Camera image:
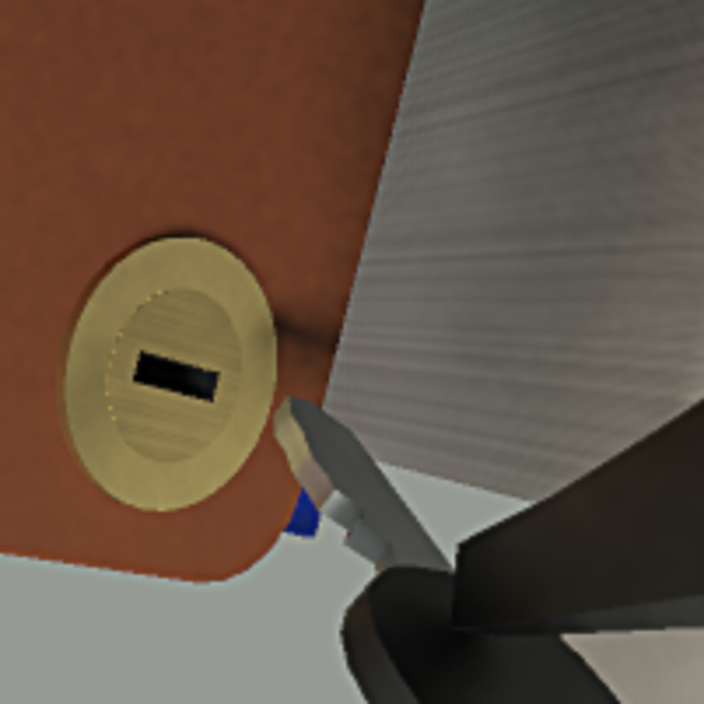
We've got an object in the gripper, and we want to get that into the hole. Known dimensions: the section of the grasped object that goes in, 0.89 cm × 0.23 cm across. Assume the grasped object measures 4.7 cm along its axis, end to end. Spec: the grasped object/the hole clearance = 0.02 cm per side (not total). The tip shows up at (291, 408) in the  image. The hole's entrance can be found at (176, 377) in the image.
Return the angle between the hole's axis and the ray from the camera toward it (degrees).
40°
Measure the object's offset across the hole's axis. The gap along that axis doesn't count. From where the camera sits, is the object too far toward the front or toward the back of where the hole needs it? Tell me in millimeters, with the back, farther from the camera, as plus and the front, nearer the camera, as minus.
+3.5 mm
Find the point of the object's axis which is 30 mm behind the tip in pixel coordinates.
(486, 680)
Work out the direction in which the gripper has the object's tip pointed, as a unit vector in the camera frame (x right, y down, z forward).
[-0.46, -0.73, 0.51]
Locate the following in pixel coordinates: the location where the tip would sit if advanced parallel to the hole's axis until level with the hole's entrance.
(205, 388)
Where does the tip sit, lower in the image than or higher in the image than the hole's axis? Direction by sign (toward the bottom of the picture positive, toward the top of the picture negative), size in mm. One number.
0.4
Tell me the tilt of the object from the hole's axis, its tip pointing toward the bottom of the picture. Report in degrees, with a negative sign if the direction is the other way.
-32
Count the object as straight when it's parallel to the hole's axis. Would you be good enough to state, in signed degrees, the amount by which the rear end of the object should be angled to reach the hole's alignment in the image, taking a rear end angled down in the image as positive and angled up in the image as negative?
-32°
